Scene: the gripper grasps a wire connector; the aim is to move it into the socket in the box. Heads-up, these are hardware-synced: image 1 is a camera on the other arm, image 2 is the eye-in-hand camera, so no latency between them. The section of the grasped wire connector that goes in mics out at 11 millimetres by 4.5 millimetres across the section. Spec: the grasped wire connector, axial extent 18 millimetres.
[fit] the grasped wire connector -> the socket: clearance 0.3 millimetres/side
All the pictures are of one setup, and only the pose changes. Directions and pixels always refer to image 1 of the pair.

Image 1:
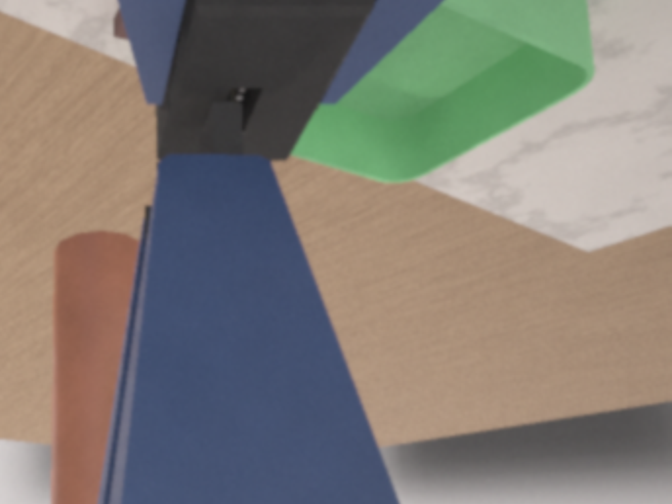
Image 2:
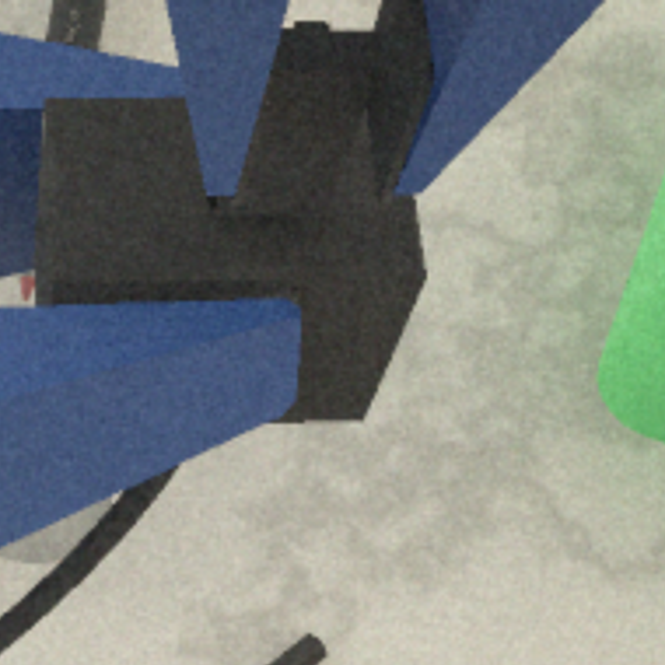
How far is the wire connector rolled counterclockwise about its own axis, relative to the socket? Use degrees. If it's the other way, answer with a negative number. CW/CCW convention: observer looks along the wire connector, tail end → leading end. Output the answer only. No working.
-0.7
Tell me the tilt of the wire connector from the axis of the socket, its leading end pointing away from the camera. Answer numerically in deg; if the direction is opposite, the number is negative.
-1.9
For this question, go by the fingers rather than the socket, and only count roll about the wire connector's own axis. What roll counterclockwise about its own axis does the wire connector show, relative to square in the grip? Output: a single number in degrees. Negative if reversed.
0.0
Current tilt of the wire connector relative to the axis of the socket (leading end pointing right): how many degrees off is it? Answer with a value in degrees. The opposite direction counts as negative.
0.5
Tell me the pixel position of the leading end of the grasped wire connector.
(219, 119)
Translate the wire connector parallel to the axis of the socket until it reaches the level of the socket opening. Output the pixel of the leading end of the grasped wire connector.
(218, 111)

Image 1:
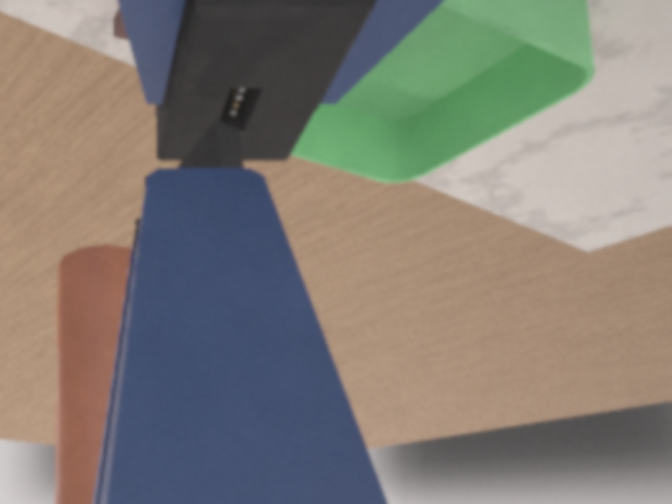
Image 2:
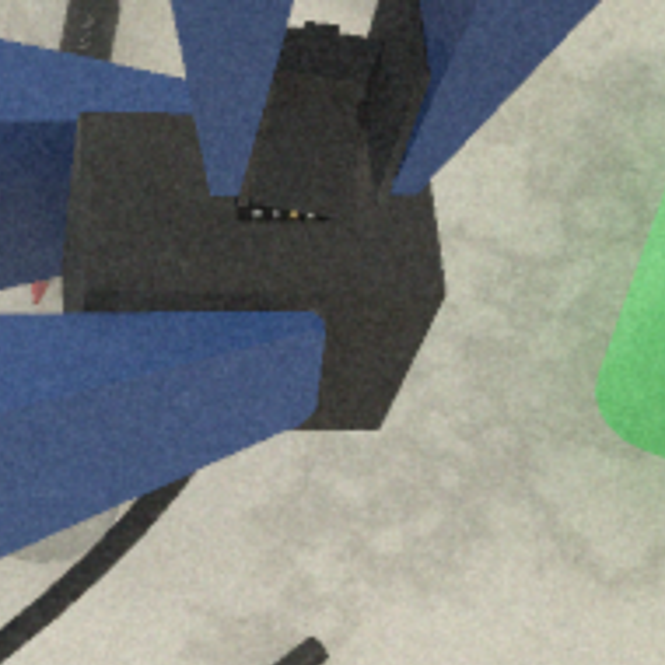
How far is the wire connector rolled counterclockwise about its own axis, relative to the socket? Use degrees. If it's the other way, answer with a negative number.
-24.7
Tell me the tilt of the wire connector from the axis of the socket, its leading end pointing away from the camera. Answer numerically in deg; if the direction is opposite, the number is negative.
14.4
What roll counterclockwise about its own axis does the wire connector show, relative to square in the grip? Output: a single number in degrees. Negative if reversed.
-24.7
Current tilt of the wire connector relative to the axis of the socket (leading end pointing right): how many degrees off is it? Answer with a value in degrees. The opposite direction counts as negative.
-3.2
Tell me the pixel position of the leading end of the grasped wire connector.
(206, 147)
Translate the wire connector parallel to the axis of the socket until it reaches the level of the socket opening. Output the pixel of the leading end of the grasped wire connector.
(205, 111)

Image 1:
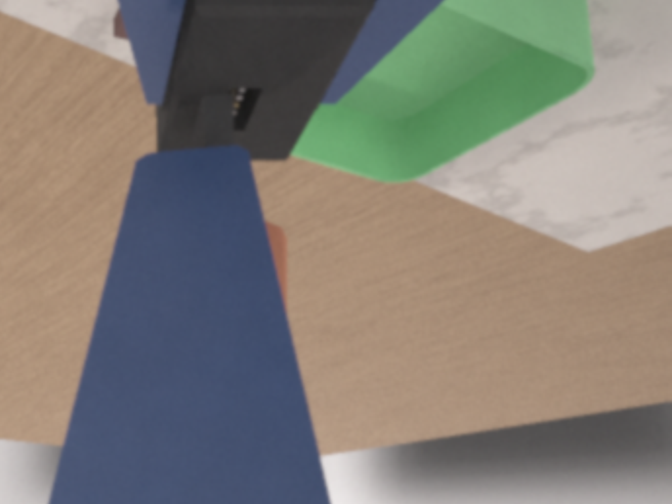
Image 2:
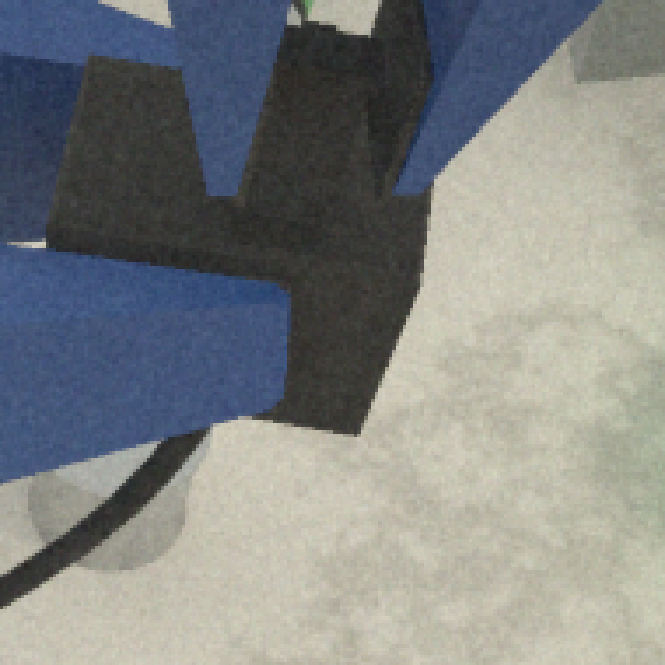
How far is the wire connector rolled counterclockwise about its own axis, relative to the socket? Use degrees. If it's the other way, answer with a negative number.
0.9
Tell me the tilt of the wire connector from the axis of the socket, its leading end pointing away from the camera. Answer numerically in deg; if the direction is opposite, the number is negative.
-0.5
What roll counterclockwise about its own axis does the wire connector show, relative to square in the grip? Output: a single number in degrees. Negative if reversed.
-11.4
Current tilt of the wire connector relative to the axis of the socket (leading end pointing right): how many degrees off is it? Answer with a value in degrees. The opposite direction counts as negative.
0.3
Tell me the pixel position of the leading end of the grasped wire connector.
(211, 113)
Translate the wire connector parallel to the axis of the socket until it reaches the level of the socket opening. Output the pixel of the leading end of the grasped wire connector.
(211, 111)
